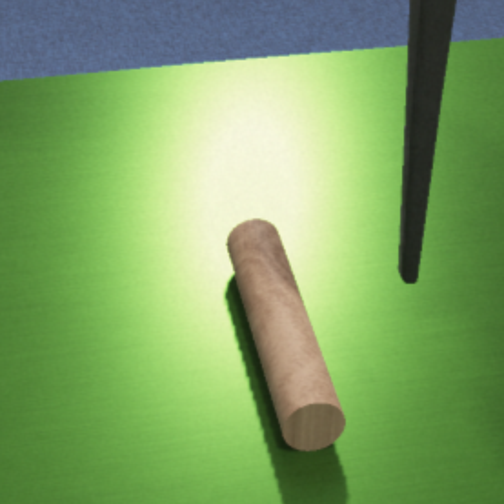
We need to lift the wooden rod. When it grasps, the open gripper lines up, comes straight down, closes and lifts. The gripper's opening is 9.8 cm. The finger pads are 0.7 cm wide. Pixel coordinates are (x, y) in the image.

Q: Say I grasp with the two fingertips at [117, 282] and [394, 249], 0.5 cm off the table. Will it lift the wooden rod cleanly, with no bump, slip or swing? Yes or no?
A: Yes
